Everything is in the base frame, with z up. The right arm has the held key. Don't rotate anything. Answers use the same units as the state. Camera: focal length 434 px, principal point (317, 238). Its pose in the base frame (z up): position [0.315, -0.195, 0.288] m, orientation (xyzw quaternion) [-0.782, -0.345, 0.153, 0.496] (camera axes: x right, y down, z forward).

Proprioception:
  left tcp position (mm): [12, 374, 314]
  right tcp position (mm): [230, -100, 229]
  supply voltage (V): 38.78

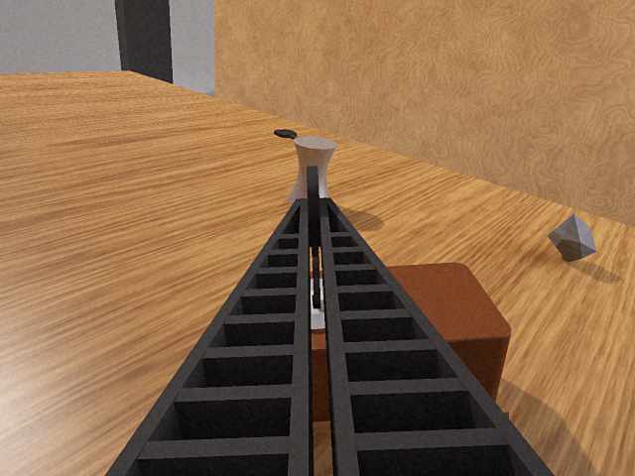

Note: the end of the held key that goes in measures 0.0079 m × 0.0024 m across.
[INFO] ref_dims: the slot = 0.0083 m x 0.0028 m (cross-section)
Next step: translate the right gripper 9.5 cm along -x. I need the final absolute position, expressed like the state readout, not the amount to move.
[135, -100, 229]
